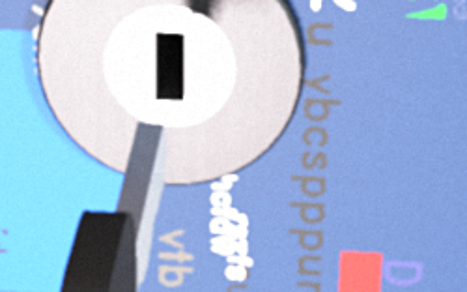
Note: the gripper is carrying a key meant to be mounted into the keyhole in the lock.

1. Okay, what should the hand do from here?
It's lined up and straight, so guide it straight in.
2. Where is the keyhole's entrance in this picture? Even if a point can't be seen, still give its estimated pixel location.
(169, 66)
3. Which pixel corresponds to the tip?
(154, 141)
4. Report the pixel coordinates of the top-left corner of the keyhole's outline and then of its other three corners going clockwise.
(154, 30), (185, 32), (185, 102), (154, 100)
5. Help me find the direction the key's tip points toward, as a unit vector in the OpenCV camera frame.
[0.00, -0.53, 0.85]
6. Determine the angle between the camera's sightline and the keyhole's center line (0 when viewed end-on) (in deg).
24°
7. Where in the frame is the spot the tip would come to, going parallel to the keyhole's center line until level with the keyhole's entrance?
(172, 66)
